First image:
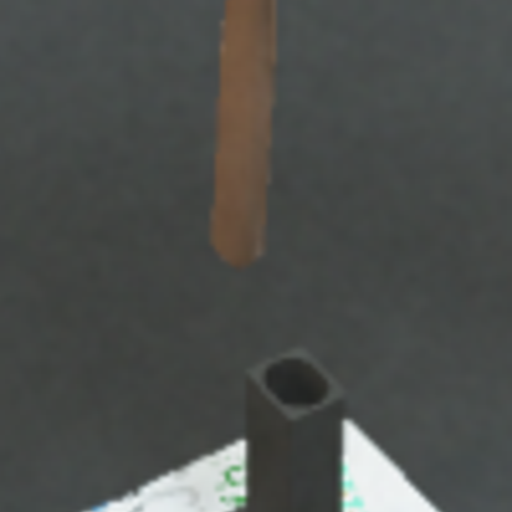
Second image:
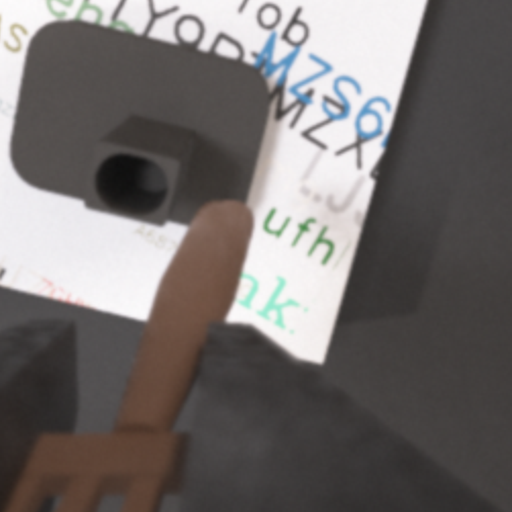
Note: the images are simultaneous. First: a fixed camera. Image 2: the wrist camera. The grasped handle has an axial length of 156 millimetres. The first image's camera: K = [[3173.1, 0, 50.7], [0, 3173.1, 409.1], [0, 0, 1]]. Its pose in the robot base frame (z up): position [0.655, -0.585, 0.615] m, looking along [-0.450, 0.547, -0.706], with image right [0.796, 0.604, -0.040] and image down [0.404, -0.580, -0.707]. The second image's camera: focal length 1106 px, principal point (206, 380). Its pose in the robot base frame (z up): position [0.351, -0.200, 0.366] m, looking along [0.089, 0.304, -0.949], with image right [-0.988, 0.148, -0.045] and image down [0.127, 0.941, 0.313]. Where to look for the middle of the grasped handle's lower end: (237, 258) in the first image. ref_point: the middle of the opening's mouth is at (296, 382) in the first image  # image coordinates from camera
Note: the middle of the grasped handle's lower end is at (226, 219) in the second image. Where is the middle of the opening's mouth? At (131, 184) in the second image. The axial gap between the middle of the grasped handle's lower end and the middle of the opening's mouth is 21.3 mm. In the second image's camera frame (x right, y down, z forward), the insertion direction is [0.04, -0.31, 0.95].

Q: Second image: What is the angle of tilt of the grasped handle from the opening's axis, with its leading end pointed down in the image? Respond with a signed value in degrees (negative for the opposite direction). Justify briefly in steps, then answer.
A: Leading end at (226, 219)
50 mm back along its center line: (202, 278)
If it were straight, that would be at (217, 275)
The difference has a component of 2.4 px down in the image
At about 6.35 px/mm, that's 2.4 / 6.35 = 0.4 mm
Its back end leans asin(0.4 / 50) = 0° that way
So: 0

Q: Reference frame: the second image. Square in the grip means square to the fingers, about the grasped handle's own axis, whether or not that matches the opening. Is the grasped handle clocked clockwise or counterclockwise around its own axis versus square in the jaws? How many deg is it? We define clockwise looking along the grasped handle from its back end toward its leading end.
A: counterclockwise, 3°

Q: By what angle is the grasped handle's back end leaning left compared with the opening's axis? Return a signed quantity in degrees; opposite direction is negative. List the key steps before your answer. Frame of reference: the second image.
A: Leading end at (226, 219)
50 mm back along its center line: (202, 278)
If it were straight, that would be at (217, 275)
The difference has a component of 14.9 px left
At about 6.45 px/mm, that's 14.9 / 6.45 = 2.3 mm
Its back end leans asin(2.3 / 50) = 3° that way, so its leading end points right
So: +3

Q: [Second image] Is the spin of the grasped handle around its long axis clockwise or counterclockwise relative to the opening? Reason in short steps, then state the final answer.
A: Across its leading end, its midline runs from (208, 219) to (244, 218)
Matched to the opening, that would run from (208, 214) to (243, 223)
So it's rolled about 16° counterclockwise
So: counterclockwise

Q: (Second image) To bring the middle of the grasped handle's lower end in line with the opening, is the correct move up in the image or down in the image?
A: up

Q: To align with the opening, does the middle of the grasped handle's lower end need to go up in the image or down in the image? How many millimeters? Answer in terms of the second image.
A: up, 3.5 mm

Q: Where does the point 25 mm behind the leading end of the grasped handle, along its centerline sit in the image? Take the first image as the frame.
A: (241, 173)

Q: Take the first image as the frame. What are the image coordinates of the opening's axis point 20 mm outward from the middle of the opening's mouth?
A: (297, 316)

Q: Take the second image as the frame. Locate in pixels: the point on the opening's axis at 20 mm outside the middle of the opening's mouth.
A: (120, 199)

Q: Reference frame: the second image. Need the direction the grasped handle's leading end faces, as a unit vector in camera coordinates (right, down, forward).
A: [0.09, -0.32, 0.94]

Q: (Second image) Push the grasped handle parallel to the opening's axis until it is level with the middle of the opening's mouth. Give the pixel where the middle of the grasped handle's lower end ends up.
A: (229, 201)

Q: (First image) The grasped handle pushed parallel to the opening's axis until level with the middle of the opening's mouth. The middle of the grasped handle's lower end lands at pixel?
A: (236, 329)
